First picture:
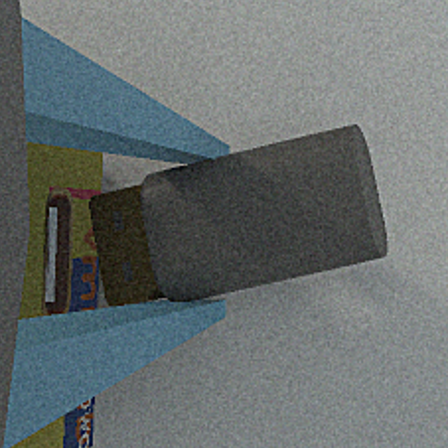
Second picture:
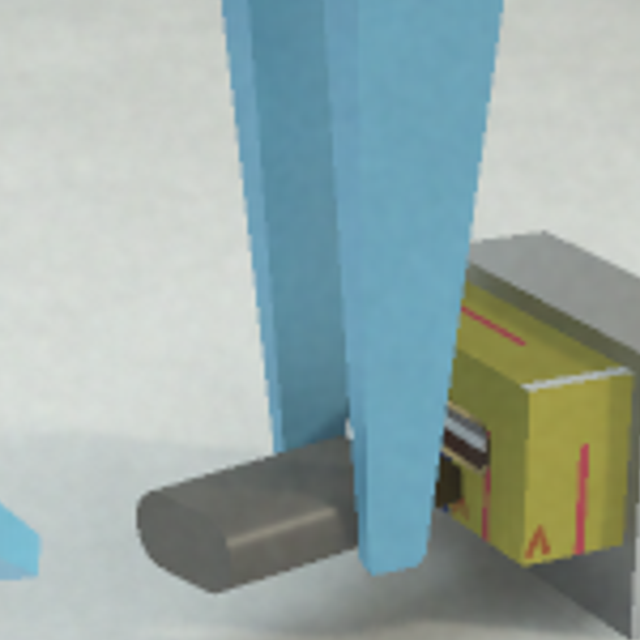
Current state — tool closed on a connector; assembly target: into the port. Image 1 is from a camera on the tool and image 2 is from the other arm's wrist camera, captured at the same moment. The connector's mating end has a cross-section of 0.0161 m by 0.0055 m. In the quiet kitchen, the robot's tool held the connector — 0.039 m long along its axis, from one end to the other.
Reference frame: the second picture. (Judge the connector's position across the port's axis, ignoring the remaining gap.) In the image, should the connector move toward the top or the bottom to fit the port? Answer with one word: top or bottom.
top
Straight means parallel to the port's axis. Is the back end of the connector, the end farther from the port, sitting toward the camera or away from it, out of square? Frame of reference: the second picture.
Toward the camera
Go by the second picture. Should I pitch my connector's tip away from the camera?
No.
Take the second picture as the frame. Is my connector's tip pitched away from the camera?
Yes.
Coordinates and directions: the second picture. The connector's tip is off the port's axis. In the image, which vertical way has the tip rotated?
Up
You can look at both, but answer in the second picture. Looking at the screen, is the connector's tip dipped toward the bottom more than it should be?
No
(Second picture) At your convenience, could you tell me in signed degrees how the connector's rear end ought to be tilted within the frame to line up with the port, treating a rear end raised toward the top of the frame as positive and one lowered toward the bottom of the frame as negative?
+5°
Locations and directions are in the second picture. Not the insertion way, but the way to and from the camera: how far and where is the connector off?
1.4 mm too far from the camera
